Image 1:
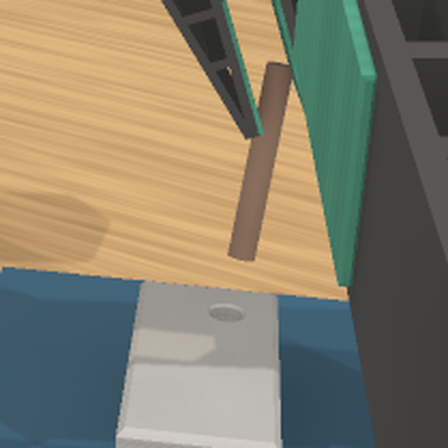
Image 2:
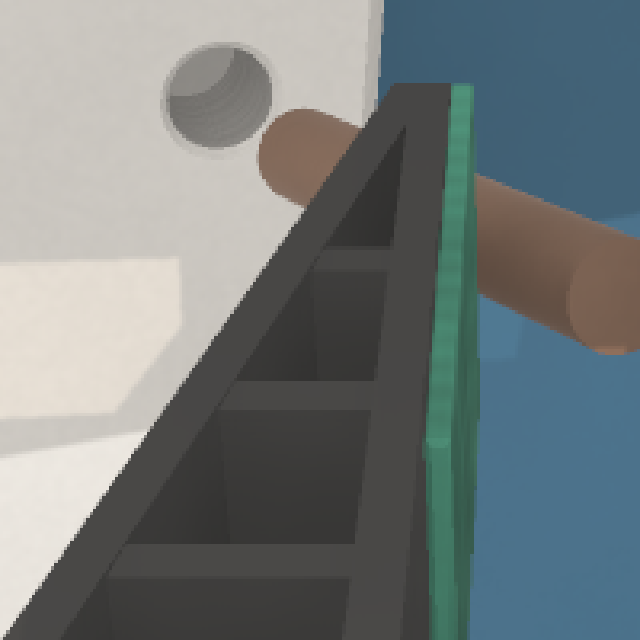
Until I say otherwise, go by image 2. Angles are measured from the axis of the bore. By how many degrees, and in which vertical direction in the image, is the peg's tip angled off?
10° down
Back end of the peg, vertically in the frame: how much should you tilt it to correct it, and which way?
10°, down
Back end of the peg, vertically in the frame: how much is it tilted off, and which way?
10°, up
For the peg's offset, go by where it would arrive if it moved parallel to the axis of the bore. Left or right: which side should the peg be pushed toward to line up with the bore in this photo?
left
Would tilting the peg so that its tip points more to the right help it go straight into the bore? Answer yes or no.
yes
